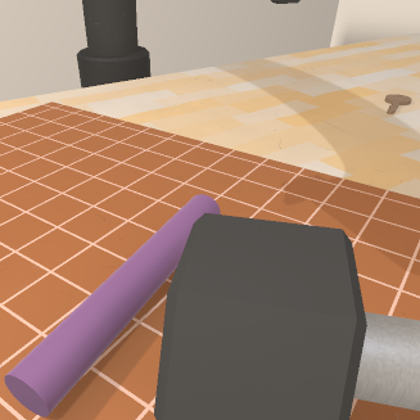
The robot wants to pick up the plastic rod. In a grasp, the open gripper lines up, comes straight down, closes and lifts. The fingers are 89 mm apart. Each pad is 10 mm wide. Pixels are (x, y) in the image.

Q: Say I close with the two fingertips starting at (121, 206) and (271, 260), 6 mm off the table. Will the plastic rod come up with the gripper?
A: Yes
